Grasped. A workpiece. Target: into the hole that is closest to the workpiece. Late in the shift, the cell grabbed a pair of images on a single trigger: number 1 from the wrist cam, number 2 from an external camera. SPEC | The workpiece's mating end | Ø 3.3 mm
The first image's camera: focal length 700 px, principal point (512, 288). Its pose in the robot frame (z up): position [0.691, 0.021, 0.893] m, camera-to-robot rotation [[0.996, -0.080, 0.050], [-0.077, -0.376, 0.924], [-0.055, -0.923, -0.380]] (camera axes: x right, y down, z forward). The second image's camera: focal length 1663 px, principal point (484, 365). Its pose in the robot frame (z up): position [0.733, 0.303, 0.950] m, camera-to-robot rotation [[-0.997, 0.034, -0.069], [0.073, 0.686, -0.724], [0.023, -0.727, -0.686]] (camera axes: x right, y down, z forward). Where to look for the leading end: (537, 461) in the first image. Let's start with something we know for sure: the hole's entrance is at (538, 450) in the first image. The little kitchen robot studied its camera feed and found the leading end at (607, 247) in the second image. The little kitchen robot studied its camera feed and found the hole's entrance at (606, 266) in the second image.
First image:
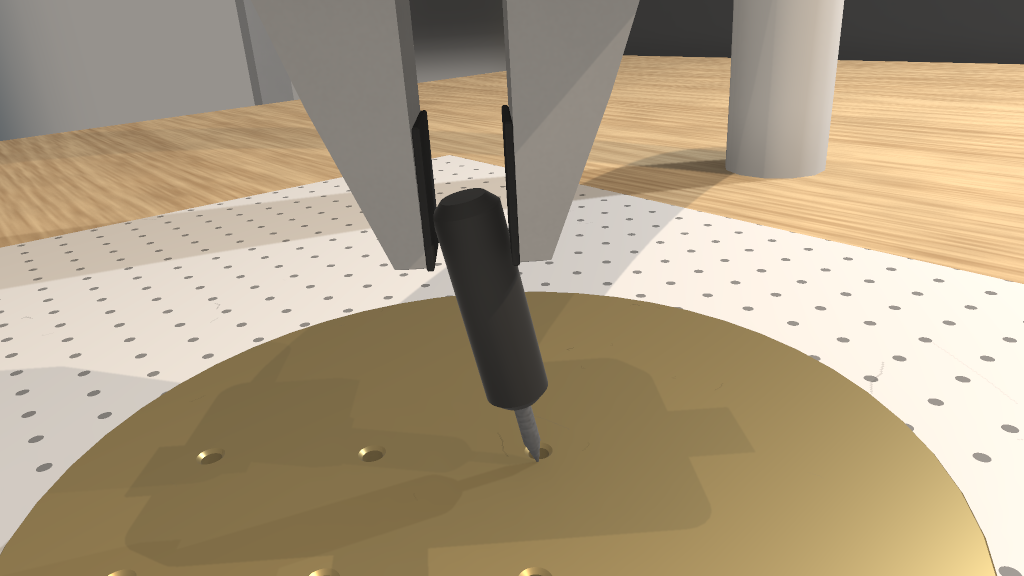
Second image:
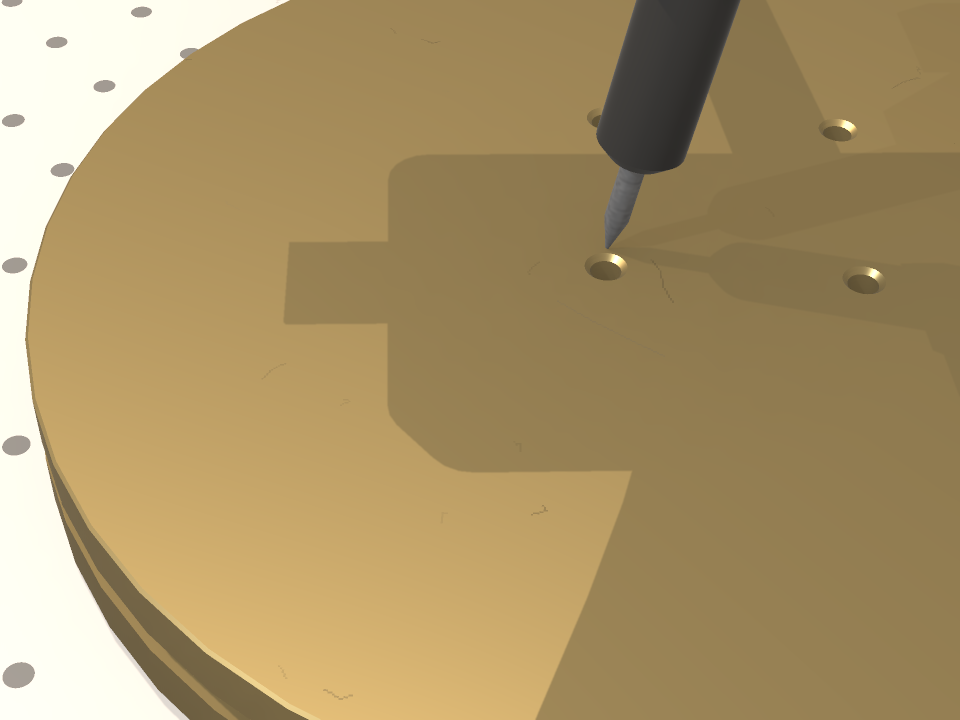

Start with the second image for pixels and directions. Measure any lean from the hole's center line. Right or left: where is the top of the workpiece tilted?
right
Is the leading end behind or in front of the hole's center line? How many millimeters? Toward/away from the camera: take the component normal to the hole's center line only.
3.7 mm behind
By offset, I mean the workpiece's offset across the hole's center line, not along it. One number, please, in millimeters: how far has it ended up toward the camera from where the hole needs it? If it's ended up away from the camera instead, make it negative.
-3.7 mm
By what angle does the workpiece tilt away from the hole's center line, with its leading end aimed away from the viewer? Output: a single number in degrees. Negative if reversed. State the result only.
-3
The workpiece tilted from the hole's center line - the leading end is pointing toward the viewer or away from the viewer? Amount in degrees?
3° toward
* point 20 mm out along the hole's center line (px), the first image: (534, 362)
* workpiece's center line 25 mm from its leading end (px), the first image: (506, 351)
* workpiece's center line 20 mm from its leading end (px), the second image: (647, 123)
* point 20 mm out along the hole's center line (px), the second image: (618, 141)
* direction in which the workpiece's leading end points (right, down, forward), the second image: [-0.21, 0.73, 0.65]
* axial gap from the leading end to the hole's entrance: 0.2 mm
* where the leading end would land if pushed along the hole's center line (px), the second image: (606, 248)
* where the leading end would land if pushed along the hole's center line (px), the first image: (537, 462)
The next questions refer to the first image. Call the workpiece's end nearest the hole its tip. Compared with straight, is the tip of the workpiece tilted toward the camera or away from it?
The tip is tilted 2° away from the camera.
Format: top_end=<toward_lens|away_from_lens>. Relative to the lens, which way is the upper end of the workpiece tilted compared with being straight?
top_end=toward_lens
